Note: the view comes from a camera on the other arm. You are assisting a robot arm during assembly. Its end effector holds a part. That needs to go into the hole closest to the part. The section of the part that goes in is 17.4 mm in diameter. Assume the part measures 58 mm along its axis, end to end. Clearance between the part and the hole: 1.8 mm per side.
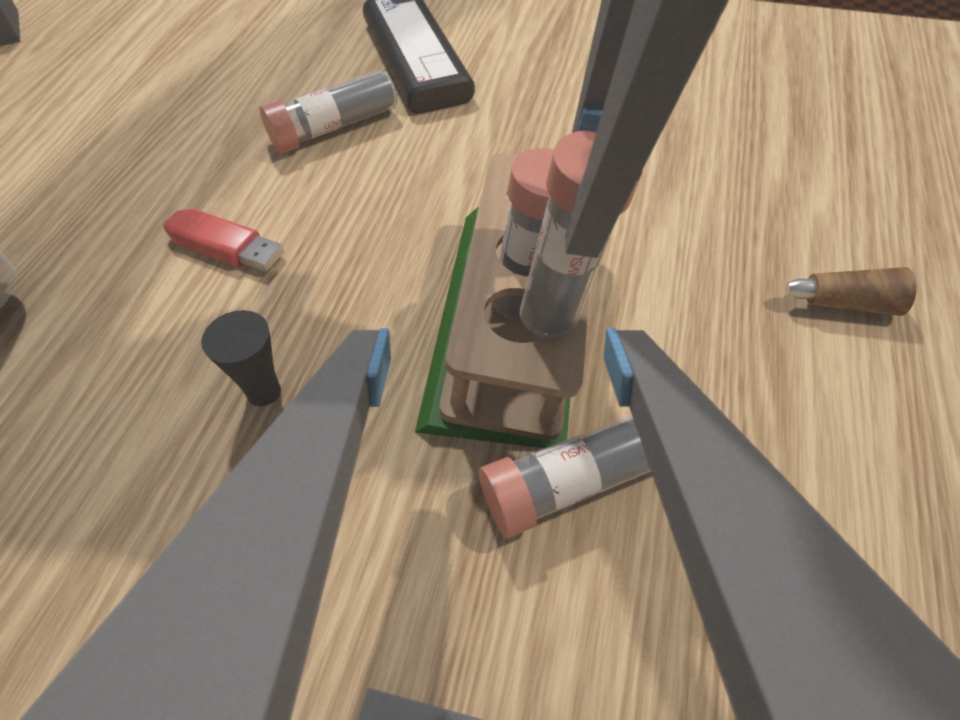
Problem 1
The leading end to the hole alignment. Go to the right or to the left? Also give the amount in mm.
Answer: left, 8.5 mm
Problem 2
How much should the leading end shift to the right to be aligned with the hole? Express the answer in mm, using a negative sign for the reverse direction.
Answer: -8.5
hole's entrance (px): (518, 314)
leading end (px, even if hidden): (547, 317)
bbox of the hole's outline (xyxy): [484, 288, 553, 342]
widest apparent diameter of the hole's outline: 70 px
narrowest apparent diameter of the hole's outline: 54 px
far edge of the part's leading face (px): (553, 298)
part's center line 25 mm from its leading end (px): (566, 259)
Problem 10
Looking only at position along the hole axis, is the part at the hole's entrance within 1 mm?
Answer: yes
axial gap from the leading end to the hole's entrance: 0.2 mm
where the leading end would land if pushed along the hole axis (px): (547, 317)
